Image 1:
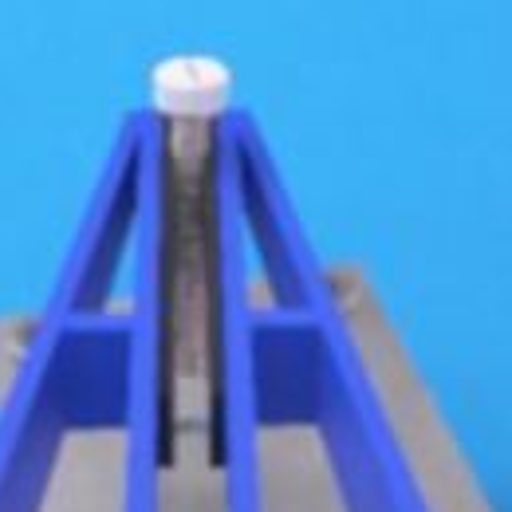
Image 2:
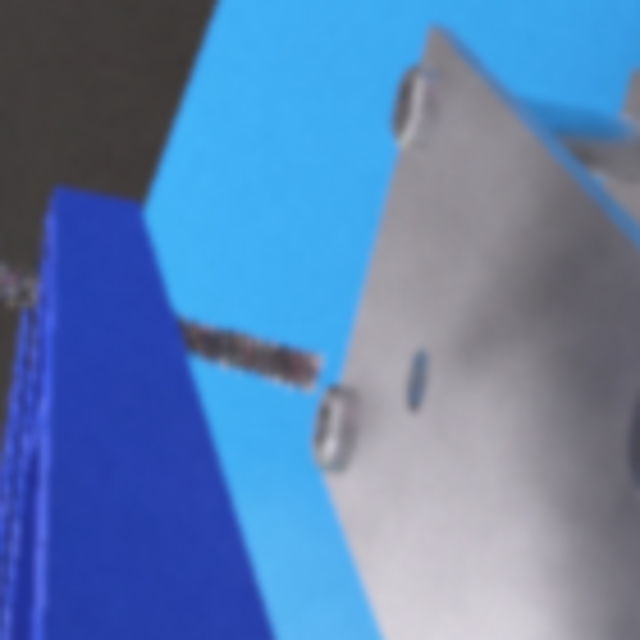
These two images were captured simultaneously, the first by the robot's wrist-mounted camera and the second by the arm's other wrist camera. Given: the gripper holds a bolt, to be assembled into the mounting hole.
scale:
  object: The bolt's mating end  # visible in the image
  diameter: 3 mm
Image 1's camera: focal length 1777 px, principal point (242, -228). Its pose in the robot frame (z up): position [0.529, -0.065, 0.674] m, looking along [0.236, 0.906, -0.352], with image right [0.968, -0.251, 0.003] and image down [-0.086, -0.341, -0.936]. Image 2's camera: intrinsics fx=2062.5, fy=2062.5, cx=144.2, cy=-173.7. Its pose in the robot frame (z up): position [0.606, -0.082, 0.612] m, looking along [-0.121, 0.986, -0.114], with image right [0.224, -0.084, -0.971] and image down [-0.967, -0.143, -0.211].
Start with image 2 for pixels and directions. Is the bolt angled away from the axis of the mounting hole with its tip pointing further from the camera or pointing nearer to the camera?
Nearer

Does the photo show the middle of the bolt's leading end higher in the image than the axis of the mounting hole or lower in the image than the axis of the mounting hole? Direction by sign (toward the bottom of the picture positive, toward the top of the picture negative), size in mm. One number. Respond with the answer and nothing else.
+0.8

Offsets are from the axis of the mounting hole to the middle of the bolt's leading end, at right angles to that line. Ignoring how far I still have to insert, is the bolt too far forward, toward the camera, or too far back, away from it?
It's too far forward.
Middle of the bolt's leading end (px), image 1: (186, 373)
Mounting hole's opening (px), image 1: (190, 436)
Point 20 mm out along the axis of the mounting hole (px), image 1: (188, 236)
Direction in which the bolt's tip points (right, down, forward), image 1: [-0.02, 0.97, 0.23]
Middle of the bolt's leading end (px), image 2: (316, 374)
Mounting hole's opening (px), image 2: (417, 380)
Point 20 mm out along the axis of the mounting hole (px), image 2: (140, 328)
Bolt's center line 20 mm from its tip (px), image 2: (39, 293)
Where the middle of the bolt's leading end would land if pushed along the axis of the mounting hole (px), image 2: (418, 393)
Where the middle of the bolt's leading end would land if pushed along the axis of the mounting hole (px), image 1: (186, 445)
